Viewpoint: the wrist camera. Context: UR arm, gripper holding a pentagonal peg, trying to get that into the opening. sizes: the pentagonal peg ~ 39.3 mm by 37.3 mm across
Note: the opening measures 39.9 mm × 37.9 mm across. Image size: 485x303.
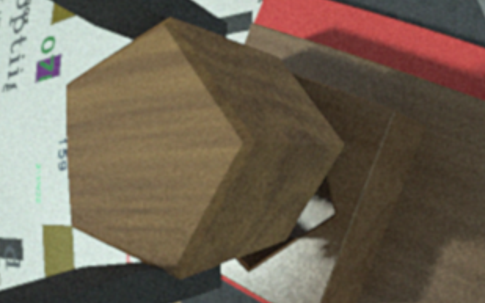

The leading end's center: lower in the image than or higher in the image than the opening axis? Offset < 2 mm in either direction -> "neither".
Higher
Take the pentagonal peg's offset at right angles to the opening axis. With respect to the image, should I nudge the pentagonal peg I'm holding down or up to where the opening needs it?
down
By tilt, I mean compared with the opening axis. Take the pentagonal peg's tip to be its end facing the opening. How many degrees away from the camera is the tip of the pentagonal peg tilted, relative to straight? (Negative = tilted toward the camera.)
5°
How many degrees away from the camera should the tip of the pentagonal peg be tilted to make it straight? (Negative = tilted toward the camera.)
-5°
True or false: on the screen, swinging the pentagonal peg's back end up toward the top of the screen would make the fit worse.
False
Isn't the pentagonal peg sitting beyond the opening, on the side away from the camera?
No
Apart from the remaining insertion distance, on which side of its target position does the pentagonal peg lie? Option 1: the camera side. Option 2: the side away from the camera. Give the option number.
1
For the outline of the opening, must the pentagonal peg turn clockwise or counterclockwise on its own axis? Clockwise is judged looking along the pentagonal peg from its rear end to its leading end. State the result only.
Clockwise
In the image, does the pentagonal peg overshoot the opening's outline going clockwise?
No.
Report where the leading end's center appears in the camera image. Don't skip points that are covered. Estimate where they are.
[257, 149]
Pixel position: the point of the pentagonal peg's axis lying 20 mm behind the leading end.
[209, 149]
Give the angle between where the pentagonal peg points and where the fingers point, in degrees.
9°
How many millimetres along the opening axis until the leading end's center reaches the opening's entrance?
2.2 mm
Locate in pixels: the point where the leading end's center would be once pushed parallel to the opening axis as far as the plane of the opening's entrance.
[262, 150]
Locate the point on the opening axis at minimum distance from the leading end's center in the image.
[248, 175]
